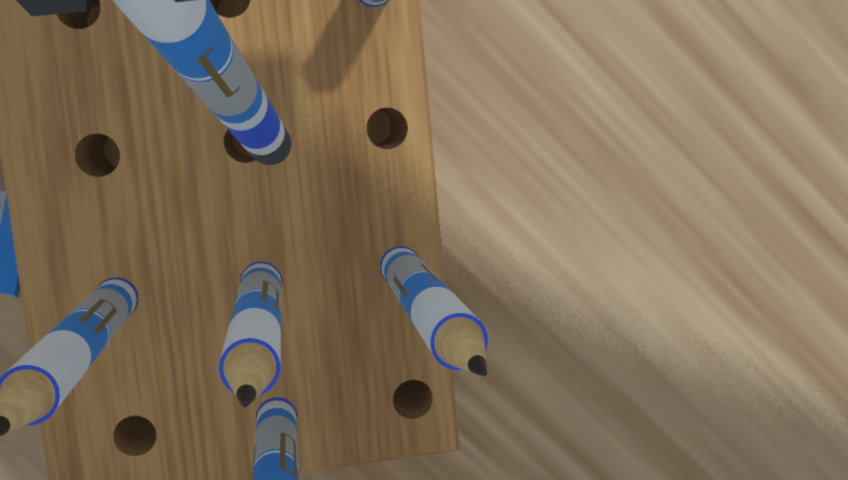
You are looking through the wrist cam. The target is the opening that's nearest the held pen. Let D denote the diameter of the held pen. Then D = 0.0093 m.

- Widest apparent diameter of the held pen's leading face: 34 px
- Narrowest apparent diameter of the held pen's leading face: 33 px
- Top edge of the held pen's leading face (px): (270, 128)
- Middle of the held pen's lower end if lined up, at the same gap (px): (242, 143)
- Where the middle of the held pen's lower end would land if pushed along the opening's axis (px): (271, 143)
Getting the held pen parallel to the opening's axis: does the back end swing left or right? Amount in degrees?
7° right
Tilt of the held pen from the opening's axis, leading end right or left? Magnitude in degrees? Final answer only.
7° right
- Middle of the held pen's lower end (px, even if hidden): (270, 144)
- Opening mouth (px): (245, 141)
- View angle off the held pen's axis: 13°
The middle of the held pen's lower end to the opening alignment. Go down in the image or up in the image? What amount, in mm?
0.4 mm up
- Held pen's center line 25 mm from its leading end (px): (252, 120)
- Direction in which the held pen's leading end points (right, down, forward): [-0.03, 0.10, 0.99]
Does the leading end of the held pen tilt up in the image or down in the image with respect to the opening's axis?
Down
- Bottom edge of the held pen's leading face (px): (270, 161)
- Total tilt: 14°
